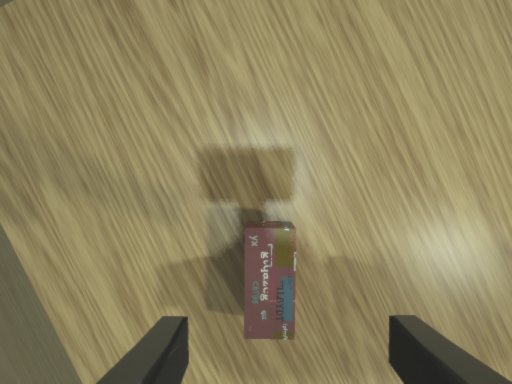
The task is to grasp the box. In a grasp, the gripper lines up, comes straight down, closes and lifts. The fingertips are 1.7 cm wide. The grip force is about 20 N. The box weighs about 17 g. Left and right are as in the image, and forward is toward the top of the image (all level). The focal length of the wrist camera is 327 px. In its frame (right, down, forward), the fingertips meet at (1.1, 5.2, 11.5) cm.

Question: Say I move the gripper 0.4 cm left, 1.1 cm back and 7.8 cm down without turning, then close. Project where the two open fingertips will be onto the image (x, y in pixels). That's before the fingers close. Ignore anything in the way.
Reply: (210, 291) and (328, 291)

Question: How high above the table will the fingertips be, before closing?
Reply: 3.8 cm

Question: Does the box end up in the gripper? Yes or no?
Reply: No

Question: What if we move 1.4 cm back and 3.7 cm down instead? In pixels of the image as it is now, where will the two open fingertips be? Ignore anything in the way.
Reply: (205, 330) and (356, 330)

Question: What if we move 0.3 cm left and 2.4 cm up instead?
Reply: (160, 381) and (411, 380)

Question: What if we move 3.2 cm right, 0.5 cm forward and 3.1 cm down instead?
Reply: (276, 292) and (433, 291)

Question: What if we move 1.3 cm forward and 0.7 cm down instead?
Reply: (191, 294) and (380, 293)

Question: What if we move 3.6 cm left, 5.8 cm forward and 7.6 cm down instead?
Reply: (153, 174) and (274, 173)

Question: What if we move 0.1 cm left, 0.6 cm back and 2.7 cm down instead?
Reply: (199, 321) and (360, 321)

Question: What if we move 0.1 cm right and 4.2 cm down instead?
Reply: (209, 296) and (355, 295)
